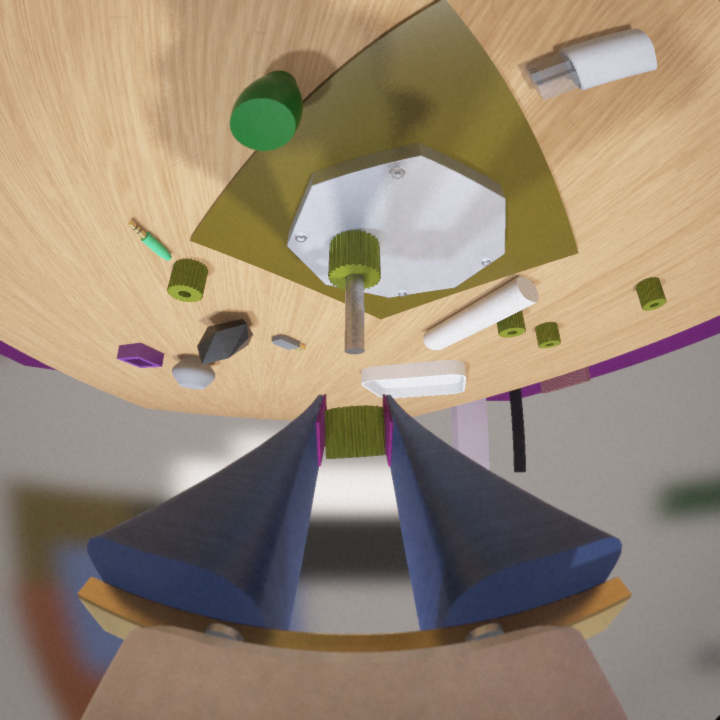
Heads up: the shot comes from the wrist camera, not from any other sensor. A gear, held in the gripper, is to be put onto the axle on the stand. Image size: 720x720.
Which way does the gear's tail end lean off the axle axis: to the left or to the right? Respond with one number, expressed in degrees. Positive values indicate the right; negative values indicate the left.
4
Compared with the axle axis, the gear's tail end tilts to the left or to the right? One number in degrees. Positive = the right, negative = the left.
4
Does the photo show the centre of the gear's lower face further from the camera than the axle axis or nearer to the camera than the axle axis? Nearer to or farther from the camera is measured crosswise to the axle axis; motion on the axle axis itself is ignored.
Further
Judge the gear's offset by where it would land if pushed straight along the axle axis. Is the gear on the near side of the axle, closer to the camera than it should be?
No
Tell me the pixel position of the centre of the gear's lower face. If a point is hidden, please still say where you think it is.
(353, 410)
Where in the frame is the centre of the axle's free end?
(354, 351)
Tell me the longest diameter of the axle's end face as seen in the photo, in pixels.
20
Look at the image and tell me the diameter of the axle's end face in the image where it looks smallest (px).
6
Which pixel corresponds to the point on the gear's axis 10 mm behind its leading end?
(354, 434)
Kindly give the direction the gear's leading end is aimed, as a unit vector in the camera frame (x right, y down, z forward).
[-0.07, -0.95, 0.30]
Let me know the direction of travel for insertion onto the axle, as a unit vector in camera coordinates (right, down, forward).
[0.00, -0.96, 0.28]
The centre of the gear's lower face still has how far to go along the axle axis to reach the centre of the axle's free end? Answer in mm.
25 mm
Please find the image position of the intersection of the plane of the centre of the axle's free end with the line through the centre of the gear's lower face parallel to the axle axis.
(353, 353)
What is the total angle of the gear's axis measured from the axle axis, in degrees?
4
